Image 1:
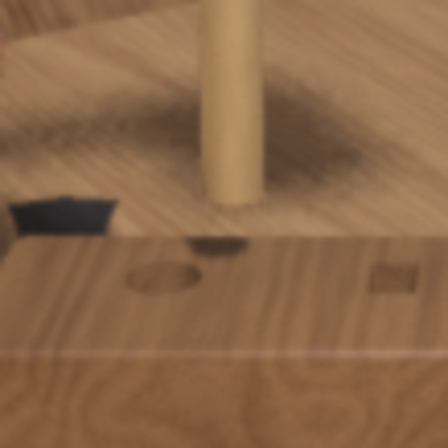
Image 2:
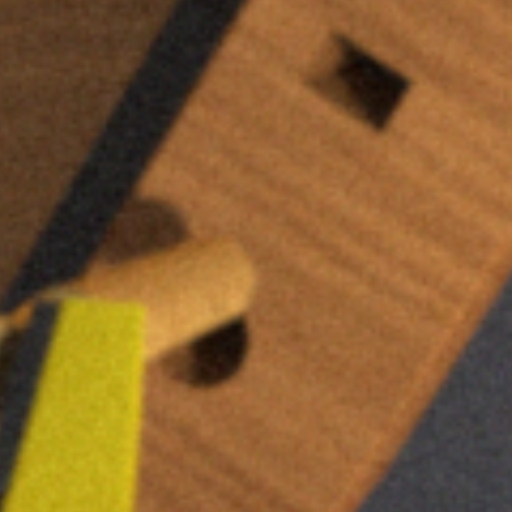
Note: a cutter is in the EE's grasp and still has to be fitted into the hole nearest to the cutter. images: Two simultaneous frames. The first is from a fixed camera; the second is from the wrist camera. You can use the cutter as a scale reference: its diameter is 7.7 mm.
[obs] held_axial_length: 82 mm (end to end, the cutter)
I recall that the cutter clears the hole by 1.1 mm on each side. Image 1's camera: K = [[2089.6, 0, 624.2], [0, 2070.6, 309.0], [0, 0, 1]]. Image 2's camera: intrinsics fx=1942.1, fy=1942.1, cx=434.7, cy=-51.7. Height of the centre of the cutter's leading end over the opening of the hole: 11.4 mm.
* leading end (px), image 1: (233, 198)
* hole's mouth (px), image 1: (163, 277)
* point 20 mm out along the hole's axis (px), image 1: (148, 135)
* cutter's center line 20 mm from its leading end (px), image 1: (231, 50)
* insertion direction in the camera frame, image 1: [-0.01, 0.89, 0.46]
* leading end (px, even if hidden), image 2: (216, 277)
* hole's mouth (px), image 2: (200, 338)
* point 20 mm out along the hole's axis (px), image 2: (126, 390)
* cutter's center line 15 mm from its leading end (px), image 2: (161, 300)
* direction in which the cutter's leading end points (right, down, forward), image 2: [0.19, 0.04, 0.98]
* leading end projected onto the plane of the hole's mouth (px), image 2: (253, 254)
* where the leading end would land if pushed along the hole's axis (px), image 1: (240, 278)
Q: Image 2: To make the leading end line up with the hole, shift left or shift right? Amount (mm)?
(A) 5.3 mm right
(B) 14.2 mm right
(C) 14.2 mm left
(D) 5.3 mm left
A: D
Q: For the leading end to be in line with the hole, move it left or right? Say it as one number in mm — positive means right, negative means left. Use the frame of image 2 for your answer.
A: -5.3
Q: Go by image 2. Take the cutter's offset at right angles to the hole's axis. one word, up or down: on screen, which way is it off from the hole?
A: up
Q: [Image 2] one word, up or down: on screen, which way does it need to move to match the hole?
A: down
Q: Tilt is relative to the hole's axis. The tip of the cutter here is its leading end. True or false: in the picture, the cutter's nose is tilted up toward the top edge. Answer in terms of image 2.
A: False
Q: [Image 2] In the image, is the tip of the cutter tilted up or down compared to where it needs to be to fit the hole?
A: down
